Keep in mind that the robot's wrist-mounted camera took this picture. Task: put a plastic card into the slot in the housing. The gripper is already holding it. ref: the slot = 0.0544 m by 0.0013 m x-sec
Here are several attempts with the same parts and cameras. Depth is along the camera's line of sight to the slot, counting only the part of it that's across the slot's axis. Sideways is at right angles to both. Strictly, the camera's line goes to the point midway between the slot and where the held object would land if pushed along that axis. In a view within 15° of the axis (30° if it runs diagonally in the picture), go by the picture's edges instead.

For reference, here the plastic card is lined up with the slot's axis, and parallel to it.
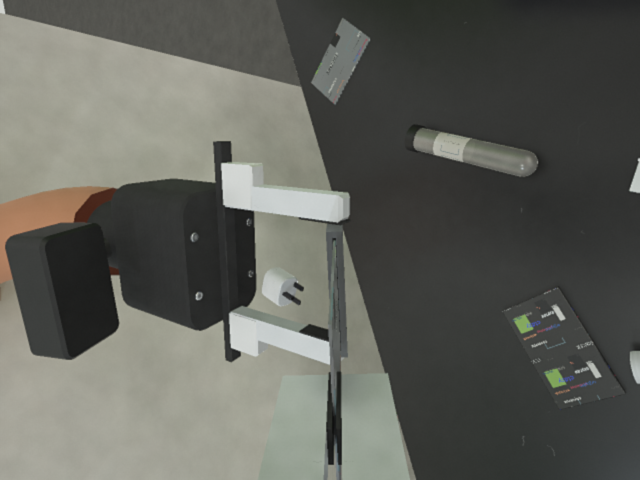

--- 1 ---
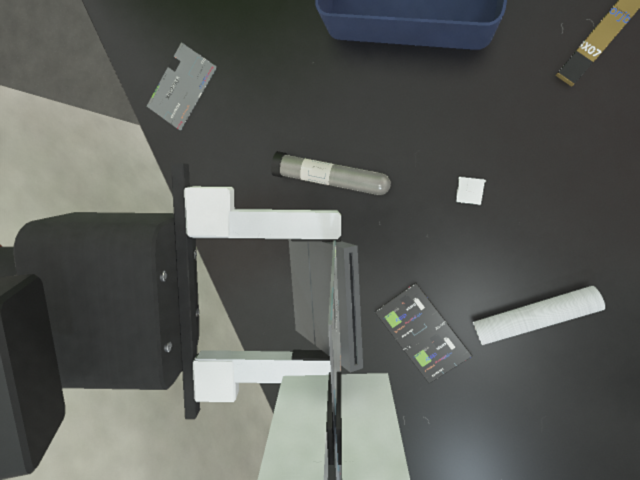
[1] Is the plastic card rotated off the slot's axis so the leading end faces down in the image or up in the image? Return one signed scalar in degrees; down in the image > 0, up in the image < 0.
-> -19
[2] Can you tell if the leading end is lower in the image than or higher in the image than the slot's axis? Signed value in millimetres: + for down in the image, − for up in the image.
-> -1.1
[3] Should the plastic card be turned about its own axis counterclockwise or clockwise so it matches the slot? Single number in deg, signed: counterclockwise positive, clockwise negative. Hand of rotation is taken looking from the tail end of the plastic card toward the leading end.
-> 0
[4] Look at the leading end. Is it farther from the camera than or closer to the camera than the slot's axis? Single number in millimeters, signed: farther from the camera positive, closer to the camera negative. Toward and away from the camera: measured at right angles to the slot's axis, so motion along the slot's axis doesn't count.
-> -12.7
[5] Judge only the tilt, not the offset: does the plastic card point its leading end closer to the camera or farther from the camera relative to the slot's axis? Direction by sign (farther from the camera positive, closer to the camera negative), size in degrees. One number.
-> 25
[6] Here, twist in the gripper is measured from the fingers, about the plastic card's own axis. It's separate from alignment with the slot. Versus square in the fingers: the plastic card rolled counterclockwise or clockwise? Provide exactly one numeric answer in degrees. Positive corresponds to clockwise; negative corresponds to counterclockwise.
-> 0
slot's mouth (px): [353, 310]
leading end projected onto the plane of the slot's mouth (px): [334, 297]
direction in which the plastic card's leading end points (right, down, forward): [0.05, -0.23, 0.97]
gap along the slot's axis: 2.3 mm

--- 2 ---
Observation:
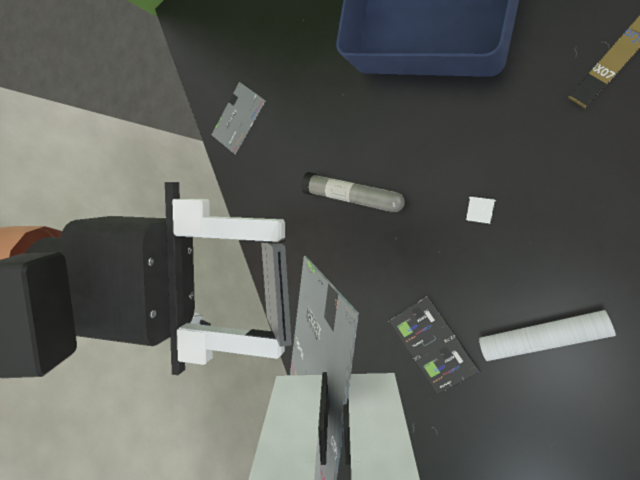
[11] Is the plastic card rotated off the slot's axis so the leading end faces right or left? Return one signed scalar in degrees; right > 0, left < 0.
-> 4
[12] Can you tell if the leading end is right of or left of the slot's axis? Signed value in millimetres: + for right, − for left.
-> -2.8
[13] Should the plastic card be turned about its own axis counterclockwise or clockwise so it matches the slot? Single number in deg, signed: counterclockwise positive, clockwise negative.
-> 10
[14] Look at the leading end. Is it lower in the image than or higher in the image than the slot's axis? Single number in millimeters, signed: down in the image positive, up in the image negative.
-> -7.2
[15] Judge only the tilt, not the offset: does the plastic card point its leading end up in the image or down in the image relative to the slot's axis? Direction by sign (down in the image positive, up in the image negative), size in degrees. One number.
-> -1
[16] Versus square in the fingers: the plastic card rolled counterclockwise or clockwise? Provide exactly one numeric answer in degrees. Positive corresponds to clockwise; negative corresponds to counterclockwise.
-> 10
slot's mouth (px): [282, 297]
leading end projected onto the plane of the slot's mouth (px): [277, 285]
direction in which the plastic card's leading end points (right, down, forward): [-0.18, -0.12, 0.98]
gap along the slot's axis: 61.7 mm

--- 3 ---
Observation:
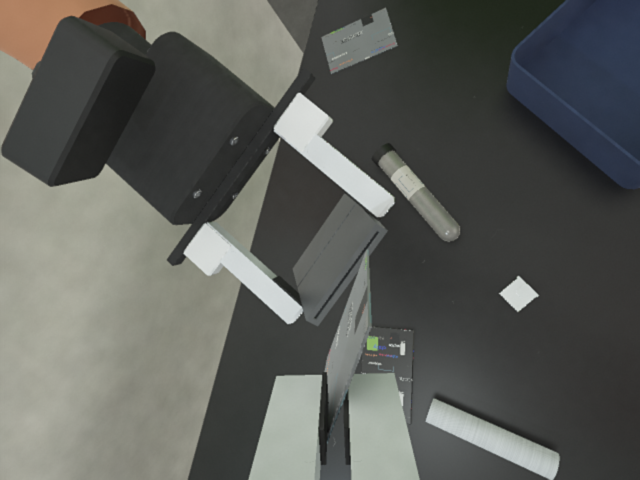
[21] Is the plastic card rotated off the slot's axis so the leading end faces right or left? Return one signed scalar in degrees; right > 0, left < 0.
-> 10
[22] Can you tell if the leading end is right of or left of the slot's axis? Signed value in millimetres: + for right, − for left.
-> -5.2
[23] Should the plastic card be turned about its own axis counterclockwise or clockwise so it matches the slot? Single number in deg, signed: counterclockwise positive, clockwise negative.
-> -16
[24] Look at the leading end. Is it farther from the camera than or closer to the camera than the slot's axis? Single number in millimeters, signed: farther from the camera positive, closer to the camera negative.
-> 1.3
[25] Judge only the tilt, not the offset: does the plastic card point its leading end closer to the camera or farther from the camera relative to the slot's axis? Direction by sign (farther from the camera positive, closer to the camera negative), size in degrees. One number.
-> 16
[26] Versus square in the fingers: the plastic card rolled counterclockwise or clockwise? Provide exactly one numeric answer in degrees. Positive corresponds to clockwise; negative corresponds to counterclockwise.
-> 21
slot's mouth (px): [345, 276]
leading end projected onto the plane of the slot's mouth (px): [337, 283]
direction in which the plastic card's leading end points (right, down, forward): [0.10, -0.19, 0.98]
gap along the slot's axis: 21.2 mm

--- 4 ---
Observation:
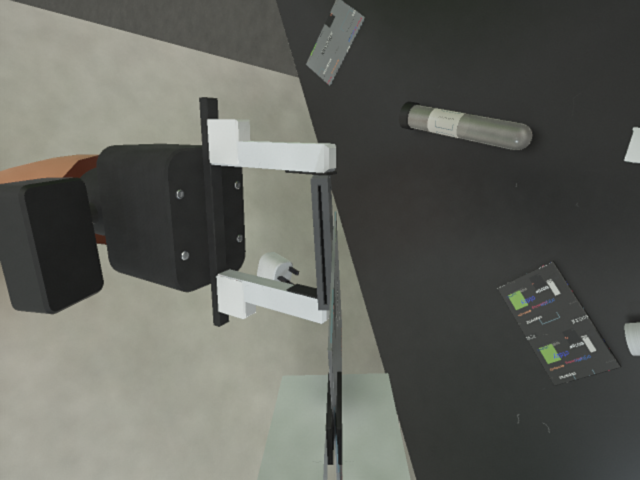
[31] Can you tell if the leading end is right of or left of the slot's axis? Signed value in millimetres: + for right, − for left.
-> 7.6
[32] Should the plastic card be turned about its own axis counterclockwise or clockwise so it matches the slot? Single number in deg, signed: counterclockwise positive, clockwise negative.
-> 0
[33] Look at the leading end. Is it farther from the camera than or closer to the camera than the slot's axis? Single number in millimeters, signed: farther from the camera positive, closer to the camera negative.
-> 8.1
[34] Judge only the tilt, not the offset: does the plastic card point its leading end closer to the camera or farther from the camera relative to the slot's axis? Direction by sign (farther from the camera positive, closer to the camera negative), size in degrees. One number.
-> -12
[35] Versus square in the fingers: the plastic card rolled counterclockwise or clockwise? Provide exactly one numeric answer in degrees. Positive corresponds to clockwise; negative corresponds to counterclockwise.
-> 0
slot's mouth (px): [322, 246]
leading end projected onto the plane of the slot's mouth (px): [338, 265]
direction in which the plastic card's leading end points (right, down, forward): [0.05, -0.42, 0.91]
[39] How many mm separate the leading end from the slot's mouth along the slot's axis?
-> Hard to tell from nearly end-on: roughly 0 to 9 mm. A look from the side would help.

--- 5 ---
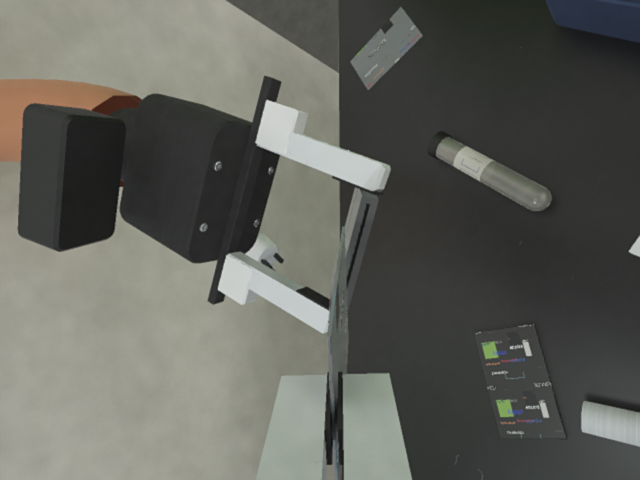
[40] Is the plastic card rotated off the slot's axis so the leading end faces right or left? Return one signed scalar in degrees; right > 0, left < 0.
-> 3
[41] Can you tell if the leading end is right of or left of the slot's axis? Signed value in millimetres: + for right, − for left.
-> -3.6
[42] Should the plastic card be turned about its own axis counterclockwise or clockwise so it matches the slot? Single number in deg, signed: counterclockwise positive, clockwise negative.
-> -16
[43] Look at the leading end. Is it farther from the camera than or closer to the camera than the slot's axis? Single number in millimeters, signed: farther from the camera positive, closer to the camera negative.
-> 8.8
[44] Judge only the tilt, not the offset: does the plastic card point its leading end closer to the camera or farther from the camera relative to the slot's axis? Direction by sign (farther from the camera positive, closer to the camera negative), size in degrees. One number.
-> -5
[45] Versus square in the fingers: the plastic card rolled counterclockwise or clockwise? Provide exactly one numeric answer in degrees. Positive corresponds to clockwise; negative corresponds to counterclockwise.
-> 0
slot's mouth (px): [352, 263]
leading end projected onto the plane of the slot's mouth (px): [345, 282]
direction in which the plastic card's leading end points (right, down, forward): [0.09, -0.32, 0.94]
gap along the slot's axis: 2.5 mm

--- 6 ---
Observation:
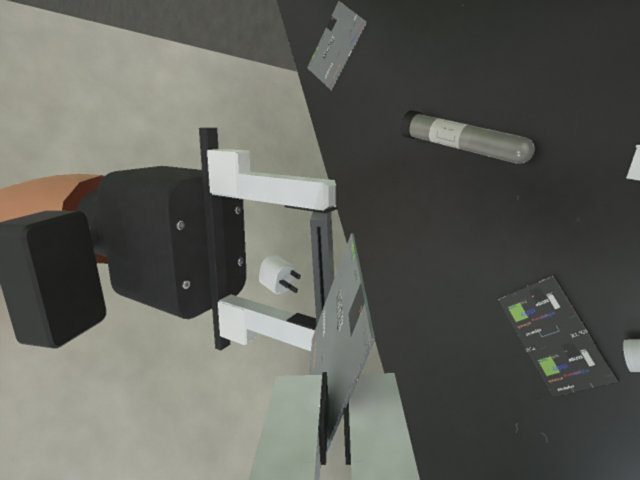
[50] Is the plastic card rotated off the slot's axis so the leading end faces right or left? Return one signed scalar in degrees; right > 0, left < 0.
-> -2
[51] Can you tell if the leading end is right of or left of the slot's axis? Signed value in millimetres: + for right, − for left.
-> 4.4
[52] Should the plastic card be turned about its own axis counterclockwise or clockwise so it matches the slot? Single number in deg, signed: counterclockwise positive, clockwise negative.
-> 22
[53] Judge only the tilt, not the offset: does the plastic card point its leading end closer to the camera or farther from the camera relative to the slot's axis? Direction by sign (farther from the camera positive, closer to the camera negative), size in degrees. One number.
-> -2
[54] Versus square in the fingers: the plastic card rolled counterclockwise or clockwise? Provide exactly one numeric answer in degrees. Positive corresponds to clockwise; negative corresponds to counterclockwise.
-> 22
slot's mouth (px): [322, 285]
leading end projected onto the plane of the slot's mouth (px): [331, 286]
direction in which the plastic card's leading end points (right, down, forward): [0.02, -0.30, 0.95]
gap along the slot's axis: 2.0 mm

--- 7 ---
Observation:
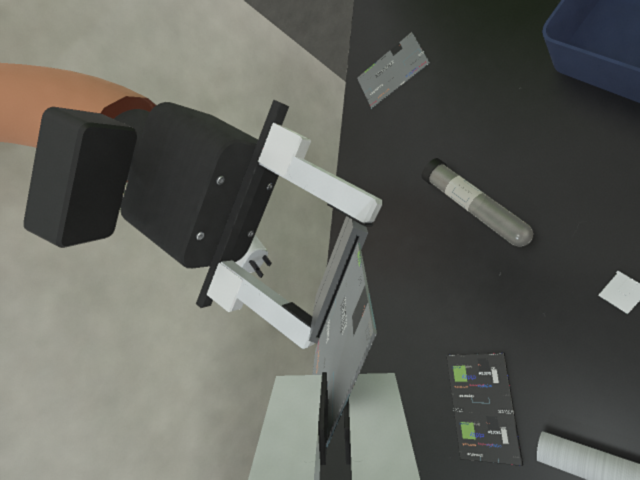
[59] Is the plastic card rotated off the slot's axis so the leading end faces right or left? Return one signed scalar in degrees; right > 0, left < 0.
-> 0
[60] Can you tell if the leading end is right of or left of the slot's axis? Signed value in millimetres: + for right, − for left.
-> -0.1
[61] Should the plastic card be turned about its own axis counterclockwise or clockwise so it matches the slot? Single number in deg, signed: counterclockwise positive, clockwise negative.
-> 0
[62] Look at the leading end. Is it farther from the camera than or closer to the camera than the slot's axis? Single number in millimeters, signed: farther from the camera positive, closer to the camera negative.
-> 0.0
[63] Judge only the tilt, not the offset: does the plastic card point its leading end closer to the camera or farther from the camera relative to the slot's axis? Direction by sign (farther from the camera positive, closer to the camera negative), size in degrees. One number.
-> 0
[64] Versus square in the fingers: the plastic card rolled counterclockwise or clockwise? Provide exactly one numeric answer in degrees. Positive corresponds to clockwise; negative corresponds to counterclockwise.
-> 23
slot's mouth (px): [337, 288]
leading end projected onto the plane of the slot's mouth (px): [337, 288]
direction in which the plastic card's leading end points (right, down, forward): [0.05, -0.24, 0.97]
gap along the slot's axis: 11.4 mm
